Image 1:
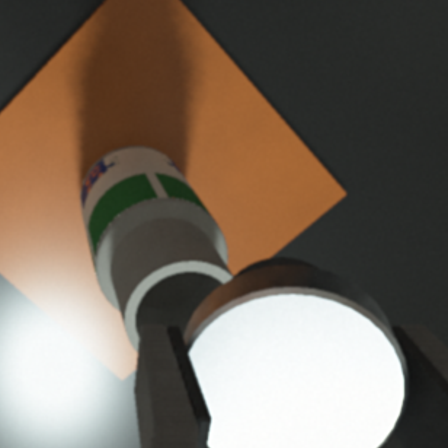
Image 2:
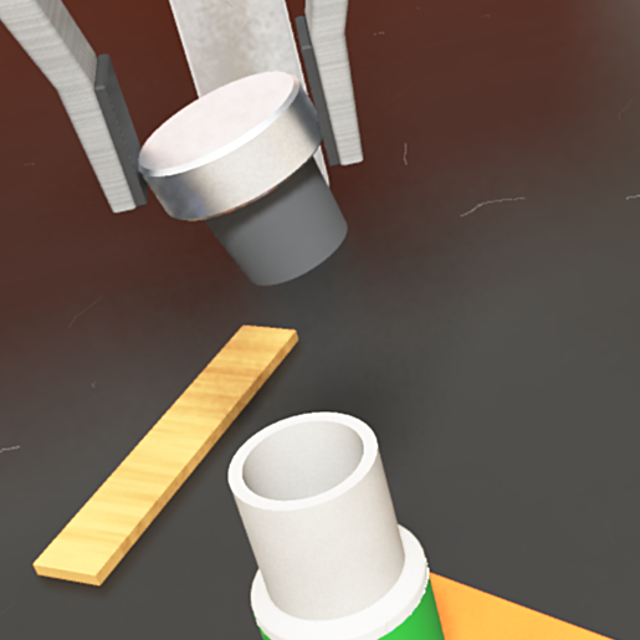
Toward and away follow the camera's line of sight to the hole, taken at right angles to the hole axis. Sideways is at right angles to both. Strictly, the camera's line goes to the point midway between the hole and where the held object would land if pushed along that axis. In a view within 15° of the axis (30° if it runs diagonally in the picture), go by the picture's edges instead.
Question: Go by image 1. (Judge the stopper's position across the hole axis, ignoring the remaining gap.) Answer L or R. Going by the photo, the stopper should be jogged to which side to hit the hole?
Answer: L
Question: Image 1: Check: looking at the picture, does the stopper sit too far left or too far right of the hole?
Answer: Too far right
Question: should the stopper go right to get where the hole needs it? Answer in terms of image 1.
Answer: no
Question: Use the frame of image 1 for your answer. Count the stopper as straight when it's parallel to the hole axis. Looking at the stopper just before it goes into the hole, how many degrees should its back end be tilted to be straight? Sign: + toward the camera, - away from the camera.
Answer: -10°
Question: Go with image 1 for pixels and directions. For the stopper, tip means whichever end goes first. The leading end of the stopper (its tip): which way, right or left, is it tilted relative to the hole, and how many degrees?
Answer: Right, 12°
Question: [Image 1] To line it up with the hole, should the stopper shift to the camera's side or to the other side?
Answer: the other side
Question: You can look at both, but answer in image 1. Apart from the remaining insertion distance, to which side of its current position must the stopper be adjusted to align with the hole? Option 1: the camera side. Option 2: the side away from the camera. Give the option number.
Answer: 2
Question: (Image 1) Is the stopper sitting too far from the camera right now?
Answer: No
